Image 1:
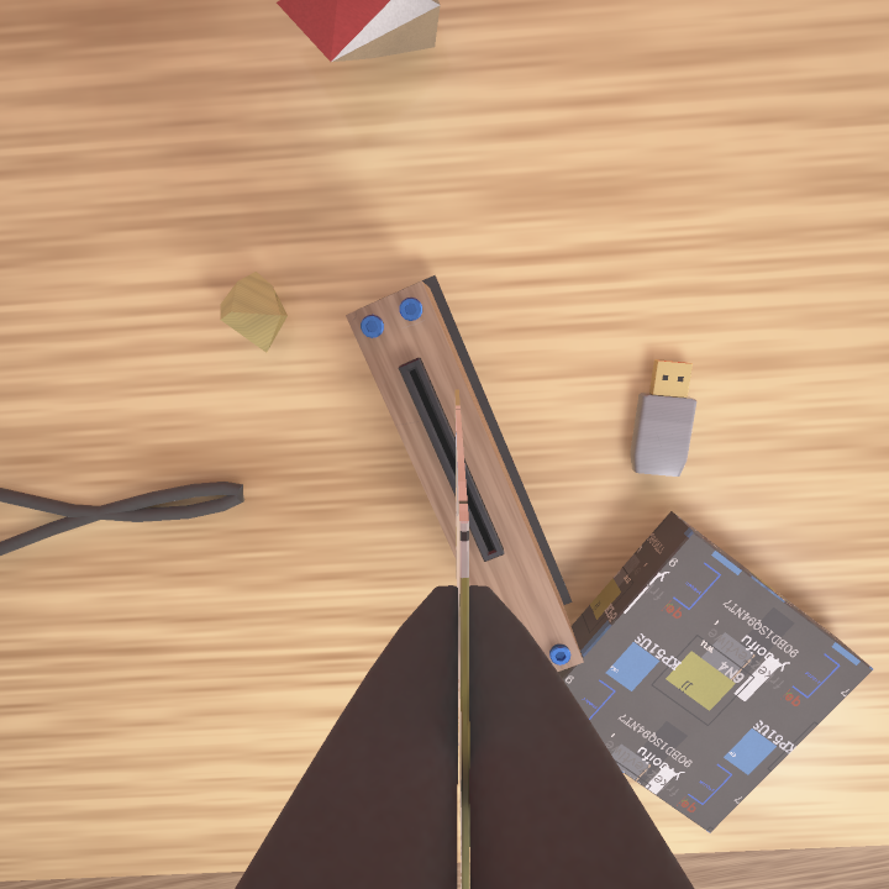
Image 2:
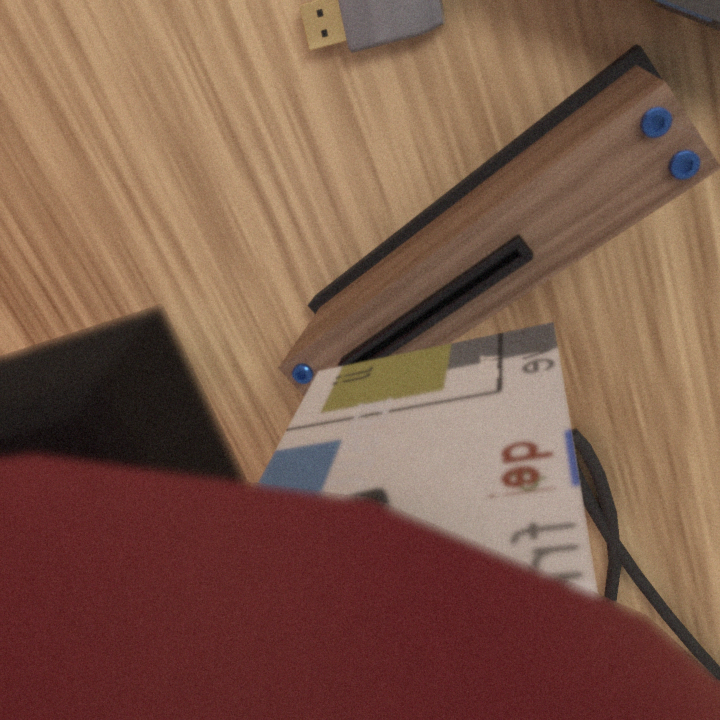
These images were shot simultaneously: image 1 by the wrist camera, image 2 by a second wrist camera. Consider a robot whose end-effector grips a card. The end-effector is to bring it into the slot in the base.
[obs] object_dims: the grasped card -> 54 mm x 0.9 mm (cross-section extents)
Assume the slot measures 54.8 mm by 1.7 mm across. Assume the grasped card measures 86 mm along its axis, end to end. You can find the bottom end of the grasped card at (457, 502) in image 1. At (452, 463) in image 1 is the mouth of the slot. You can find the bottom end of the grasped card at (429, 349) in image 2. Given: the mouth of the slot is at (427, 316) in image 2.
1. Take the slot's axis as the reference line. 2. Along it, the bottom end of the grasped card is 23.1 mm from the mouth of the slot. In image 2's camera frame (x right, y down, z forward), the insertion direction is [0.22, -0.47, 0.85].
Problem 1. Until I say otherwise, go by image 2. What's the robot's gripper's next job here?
Roll the card 23 degrees counterclockwise, as seen from its back end. Move the card 2.8 mm left and 3.4 mm farther from the camera. Then push it straight in.
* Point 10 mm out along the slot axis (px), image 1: (452, 472)
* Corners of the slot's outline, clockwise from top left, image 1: (410, 374), (415, 371), (493, 548), (487, 550)
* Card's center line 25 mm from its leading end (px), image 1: (459, 542)
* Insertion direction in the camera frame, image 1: [0.02, -0.21, 0.98]
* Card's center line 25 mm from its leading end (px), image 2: (416, 407)
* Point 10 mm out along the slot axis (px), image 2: (422, 333)
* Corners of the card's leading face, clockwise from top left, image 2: (323, 369), (546, 323), (547, 326), (325, 373)
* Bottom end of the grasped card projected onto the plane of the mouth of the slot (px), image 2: (441, 307)
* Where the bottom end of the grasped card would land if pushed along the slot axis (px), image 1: (458, 478)
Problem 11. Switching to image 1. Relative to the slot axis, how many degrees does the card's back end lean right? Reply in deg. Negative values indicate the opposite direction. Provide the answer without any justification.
1
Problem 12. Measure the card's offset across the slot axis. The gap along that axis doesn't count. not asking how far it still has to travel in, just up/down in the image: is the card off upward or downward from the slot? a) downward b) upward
a
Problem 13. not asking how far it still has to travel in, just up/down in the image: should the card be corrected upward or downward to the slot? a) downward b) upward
b
